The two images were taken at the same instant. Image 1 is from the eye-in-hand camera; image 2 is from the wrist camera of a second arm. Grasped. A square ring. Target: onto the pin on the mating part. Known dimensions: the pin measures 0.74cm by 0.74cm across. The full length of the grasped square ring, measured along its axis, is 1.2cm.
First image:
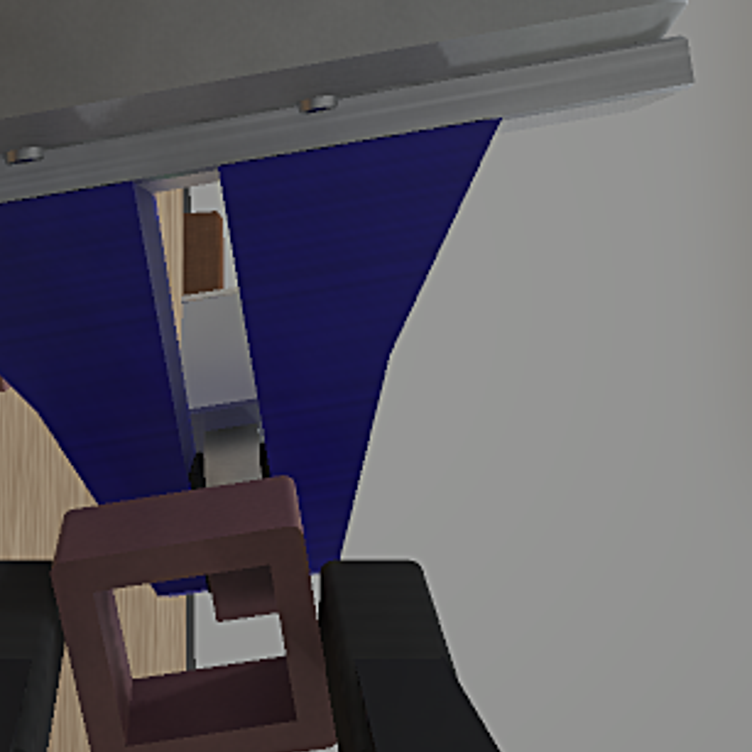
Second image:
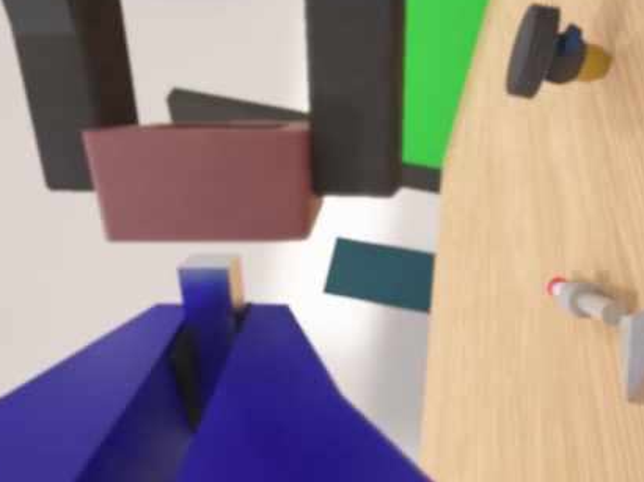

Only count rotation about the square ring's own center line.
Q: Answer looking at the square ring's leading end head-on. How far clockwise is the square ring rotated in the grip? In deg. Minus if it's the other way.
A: 10
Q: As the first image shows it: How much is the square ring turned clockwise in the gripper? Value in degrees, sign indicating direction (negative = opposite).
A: -10
